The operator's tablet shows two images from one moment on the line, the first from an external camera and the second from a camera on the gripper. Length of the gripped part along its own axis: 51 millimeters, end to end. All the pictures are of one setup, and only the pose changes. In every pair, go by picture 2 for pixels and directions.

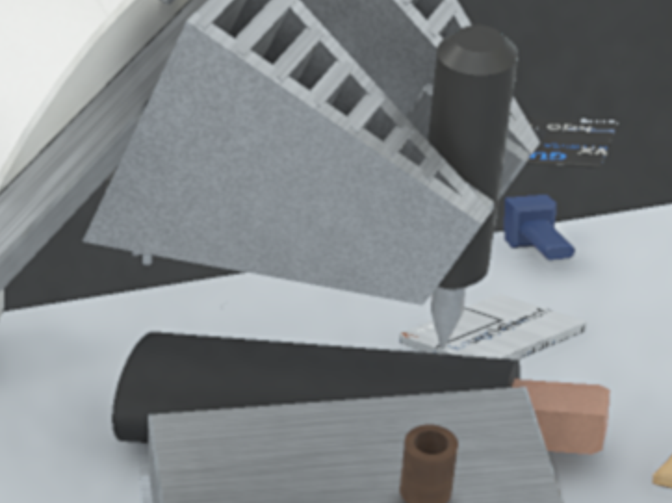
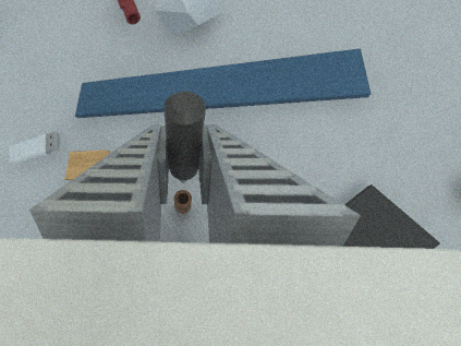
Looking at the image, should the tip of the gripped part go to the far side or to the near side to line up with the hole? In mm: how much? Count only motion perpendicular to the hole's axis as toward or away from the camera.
0.0 mm
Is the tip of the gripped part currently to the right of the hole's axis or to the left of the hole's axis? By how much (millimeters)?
0.0 mm
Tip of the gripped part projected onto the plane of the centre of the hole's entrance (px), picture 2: (182, 198)

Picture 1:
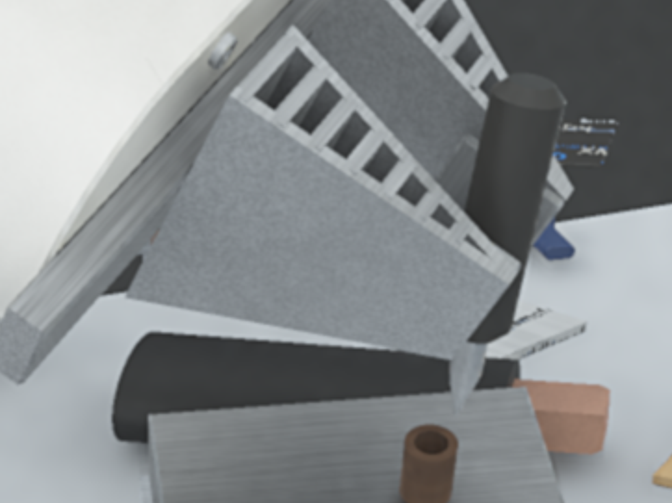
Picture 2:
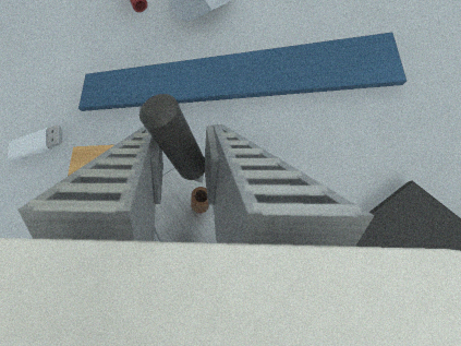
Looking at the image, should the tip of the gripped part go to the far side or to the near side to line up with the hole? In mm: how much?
Near side, 3.1 mm
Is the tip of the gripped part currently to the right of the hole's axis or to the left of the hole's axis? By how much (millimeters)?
Left, 0.8 mm
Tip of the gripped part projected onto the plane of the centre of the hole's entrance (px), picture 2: (200, 188)

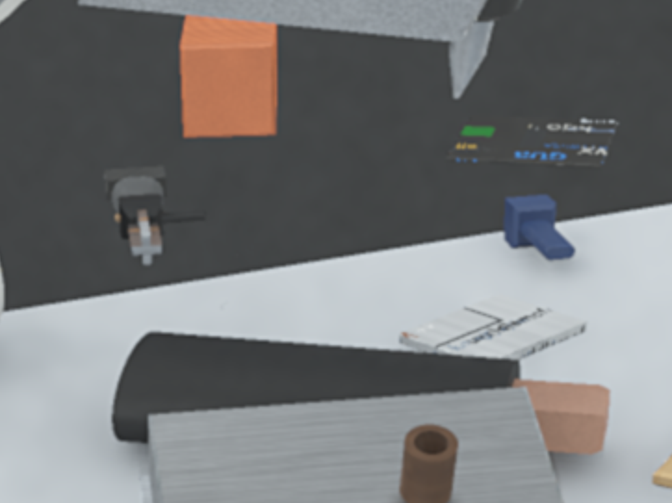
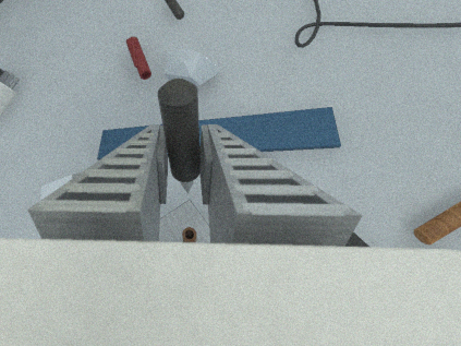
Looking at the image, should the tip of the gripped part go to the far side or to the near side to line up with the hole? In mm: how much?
Far side, 2.2 mm
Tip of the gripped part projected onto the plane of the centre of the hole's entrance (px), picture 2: (189, 238)

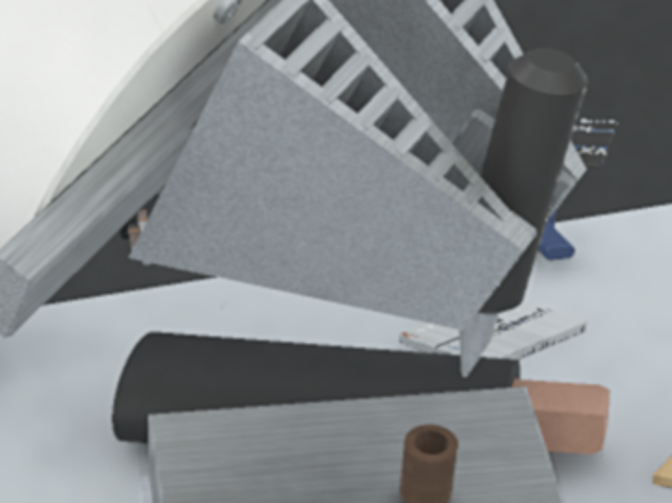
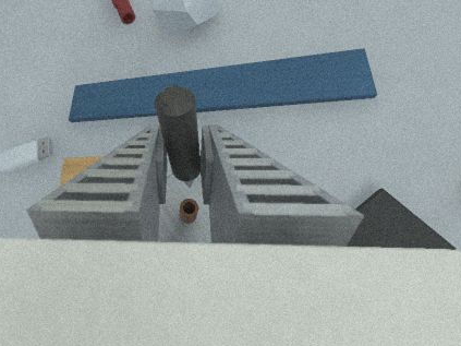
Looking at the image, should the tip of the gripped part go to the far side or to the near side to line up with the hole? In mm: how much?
Near side, 3.6 mm
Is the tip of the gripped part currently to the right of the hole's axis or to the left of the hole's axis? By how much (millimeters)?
Left, 1.1 mm
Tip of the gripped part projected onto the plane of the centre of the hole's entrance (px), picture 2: (187, 199)

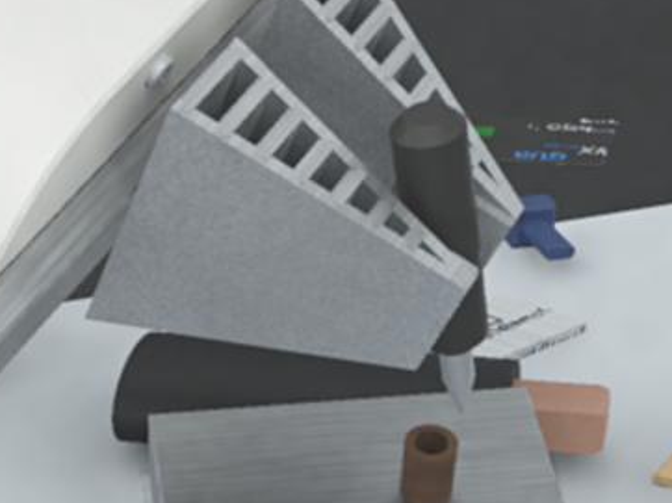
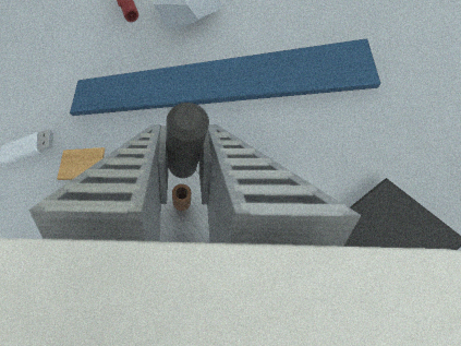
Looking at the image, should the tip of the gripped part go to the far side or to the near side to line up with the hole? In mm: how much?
Near side, 4.3 mm
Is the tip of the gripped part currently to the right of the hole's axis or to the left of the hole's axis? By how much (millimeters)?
Left, 0.2 mm
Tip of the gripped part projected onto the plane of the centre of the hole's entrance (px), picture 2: (181, 183)
